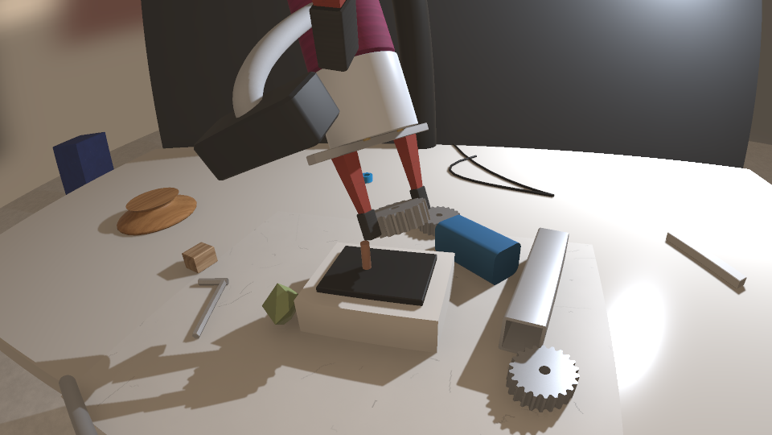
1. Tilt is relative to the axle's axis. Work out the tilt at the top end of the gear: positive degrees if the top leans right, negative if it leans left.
-13.2°
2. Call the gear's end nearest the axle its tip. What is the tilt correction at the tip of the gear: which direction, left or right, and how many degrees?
Left, 13.2°
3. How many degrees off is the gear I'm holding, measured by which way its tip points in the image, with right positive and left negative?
13.2°
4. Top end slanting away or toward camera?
away
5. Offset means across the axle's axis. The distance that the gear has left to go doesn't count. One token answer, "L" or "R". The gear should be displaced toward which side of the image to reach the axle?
L
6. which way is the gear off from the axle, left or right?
right
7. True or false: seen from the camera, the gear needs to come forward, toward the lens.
False
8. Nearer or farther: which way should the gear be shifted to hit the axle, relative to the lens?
Farther
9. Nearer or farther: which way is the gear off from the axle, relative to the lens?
Nearer
